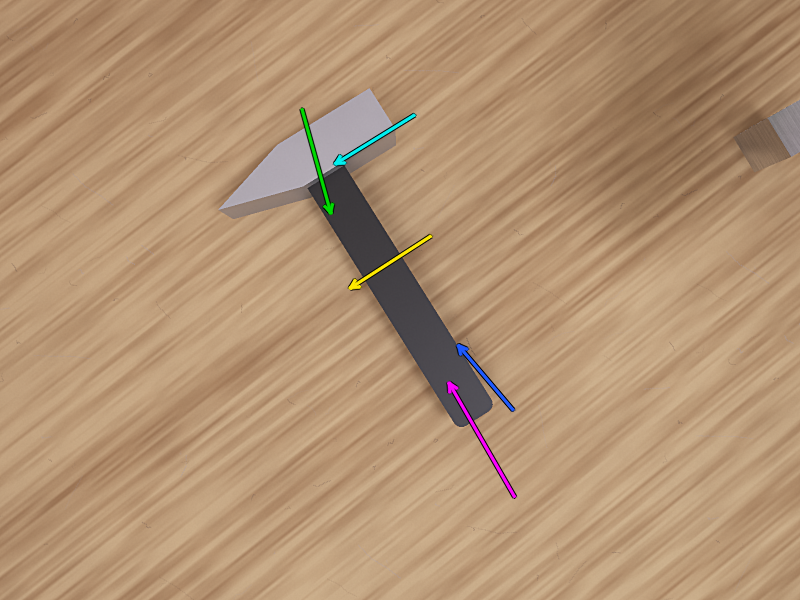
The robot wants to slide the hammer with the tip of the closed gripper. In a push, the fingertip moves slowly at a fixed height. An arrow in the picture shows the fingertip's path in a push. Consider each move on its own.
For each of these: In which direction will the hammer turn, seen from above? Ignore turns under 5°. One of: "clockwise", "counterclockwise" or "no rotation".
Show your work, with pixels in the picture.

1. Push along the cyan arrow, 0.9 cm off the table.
Center of mass: (327, 169)
Path: (414, 115) to (335, 163)
Looking along the push, its line passes 0.2 cm right of the center of mass.
That leaves almost no lever to turn it.
Answer: no rotation

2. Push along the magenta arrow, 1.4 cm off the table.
Center of mass: (327, 169)
Path: (514, 496) to (449, 383)
Looking along the push, its line passes 0.1 cm left of the center of mass.
That leaves almost no lever to turn it.
Answer: no rotation

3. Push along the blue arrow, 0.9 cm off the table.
Center of mass: (327, 169)
Path: (512, 409) to (458, 345)
Looking along the push, its line passes 0.8 cm left of the center of mass.
The fingertip meets that side 82° from head-on, so it slides along it, and the force ends up near the center of mass.
Answer: no rotation
